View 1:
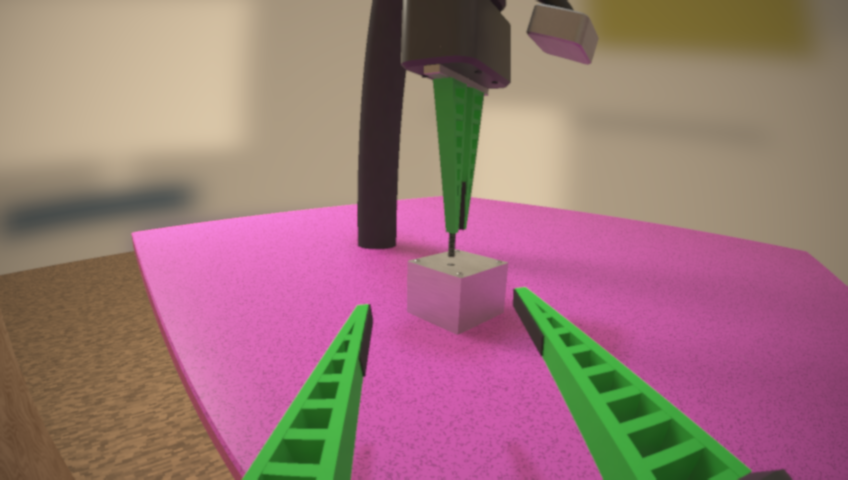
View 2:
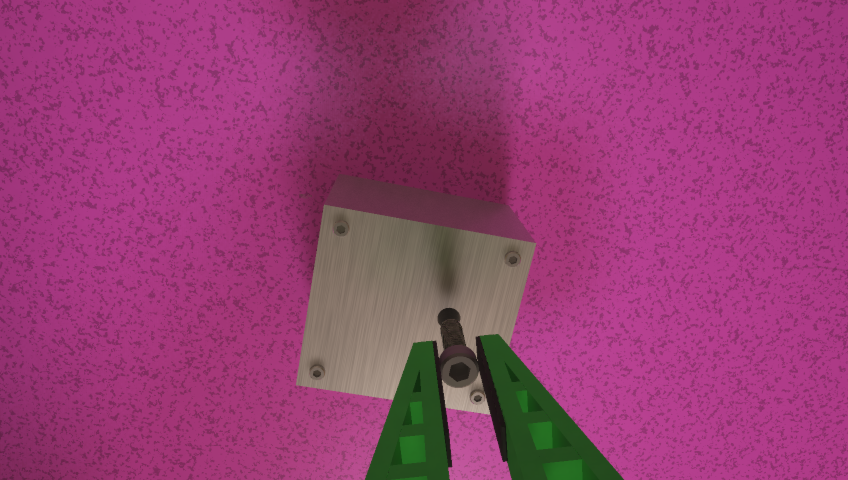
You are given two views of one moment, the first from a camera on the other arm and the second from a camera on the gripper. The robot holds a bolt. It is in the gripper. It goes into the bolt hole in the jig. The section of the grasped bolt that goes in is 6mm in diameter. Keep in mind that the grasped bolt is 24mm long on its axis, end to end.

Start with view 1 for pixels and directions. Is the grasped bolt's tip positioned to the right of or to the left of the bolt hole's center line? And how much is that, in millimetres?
0.1 mm left
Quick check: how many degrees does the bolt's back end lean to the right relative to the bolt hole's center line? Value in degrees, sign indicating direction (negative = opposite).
0
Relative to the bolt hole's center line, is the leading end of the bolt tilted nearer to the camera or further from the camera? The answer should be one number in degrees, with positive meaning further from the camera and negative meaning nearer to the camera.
0
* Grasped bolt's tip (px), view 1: (451, 256)
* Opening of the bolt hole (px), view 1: (451, 264)
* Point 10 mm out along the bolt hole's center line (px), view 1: (451, 251)
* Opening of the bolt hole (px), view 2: (448, 318)
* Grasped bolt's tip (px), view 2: (450, 328)
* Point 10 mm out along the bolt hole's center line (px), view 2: (451, 334)
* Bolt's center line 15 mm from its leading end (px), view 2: (456, 354)
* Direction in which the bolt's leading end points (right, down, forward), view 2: [-0.04, -0.29, 0.95]
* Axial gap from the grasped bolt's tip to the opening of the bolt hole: 6.3 mm
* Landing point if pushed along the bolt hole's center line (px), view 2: (449, 318)
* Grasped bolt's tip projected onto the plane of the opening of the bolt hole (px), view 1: (451, 264)
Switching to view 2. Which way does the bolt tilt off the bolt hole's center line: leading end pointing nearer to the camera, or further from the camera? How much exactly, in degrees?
0°
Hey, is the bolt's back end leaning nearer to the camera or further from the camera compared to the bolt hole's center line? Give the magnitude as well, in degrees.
0°
